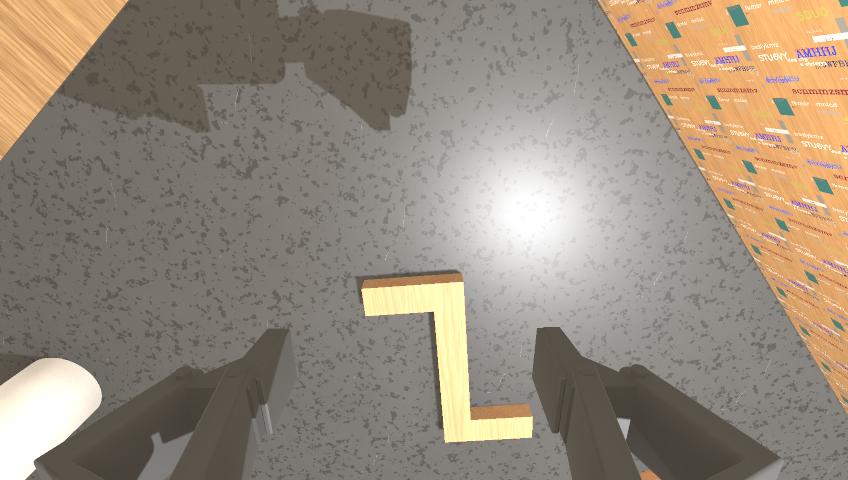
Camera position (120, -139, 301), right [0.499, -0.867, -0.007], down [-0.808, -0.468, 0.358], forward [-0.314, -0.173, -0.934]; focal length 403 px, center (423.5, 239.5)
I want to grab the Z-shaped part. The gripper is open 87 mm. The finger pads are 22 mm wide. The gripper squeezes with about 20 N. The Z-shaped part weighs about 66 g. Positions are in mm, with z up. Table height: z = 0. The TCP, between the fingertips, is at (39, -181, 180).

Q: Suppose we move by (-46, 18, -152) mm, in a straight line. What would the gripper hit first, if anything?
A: Nothing

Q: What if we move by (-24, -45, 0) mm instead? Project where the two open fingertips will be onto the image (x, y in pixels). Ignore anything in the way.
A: (374, 443) and (591, 442)

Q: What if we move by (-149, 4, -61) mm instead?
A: (223, 463) and (363, 462)

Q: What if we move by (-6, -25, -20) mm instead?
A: (356, 360) and (562, 359)

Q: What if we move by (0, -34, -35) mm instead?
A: (386, 337) and (576, 336)
